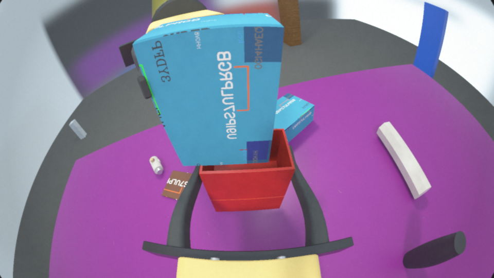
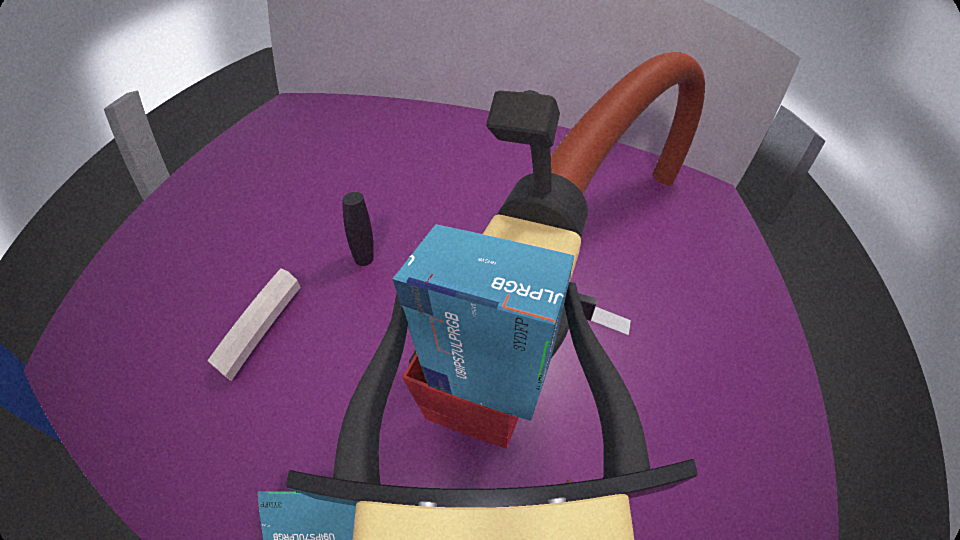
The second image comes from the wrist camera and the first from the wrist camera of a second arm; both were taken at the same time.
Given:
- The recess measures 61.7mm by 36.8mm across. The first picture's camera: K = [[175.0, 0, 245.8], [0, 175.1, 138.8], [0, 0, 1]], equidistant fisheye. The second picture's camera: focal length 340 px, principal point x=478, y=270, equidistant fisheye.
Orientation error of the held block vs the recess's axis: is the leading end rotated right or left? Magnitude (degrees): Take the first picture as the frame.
Right, 1 degree
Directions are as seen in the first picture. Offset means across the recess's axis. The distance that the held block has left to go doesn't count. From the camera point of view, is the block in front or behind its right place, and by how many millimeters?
Behind, 3.7 mm
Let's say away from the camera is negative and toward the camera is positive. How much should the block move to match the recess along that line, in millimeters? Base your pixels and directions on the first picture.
+3.7 mm
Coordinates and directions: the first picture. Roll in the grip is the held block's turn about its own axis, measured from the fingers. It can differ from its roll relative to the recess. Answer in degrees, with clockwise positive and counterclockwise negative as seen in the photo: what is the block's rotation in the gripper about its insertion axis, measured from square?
+22°
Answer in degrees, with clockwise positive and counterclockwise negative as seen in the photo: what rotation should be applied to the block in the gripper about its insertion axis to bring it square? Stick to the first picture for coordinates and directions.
-22°
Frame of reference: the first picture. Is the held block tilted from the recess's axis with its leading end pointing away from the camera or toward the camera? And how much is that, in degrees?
Away, 2 degrees
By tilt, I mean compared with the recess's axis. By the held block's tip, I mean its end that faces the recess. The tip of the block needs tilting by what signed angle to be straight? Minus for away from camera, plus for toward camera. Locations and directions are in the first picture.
+2°
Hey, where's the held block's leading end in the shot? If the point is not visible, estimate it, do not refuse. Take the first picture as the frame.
x=225, y=145
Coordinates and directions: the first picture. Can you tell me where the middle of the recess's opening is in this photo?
x=245, y=148
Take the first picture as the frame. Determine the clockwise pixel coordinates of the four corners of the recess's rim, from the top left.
x=207, y=133, x=282, y=129, x=292, y=166, x=201, y=171
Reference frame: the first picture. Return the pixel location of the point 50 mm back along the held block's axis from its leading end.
x=216, y=87
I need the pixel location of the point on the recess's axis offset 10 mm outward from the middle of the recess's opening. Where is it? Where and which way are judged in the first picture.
x=245, y=139
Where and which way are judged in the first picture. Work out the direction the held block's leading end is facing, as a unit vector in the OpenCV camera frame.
[0.02, 0.66, 0.75]
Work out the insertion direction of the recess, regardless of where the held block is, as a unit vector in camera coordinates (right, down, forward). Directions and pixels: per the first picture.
[0.01, 0.69, 0.72]
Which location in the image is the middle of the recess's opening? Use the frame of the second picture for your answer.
x=466, y=366
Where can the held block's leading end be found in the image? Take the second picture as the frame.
x=489, y=378
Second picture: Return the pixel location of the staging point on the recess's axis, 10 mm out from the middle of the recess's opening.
x=465, y=358
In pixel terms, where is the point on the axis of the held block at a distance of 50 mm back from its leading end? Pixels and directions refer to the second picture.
x=487, y=326
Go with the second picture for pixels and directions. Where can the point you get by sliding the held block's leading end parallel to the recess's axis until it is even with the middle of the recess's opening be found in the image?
x=489, y=379
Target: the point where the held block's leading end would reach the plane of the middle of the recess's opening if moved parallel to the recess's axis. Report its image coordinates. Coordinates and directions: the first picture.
x=225, y=146
